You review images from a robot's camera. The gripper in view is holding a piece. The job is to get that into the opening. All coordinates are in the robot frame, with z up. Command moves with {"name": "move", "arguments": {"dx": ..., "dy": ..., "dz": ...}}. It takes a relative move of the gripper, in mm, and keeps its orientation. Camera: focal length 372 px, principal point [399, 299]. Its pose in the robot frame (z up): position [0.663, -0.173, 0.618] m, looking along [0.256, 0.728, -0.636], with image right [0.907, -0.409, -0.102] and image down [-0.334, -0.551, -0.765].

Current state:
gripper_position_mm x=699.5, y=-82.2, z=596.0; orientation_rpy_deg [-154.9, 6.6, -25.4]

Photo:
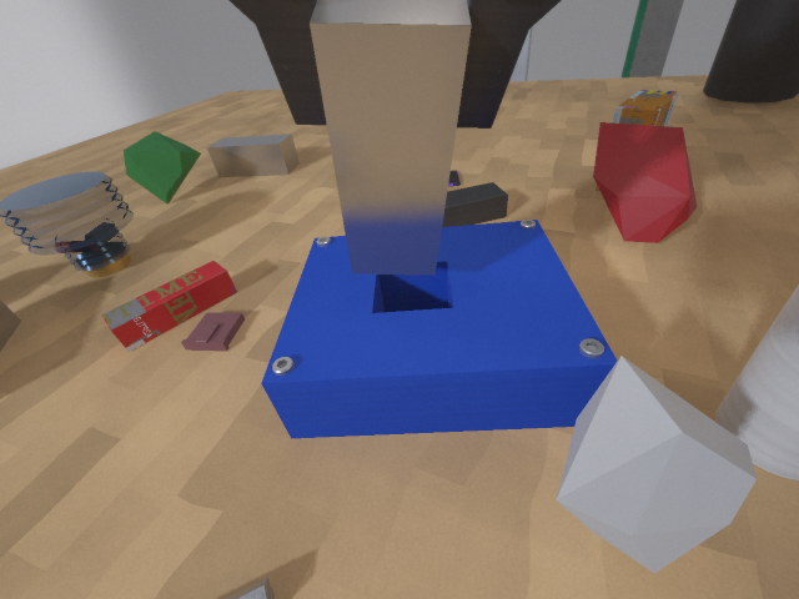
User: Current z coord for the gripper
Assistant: 596.0
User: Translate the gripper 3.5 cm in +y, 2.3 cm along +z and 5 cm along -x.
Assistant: {"name": "move", "arguments": {"dx": -50.0, "dy": 35.0, "dz": 23.0}}
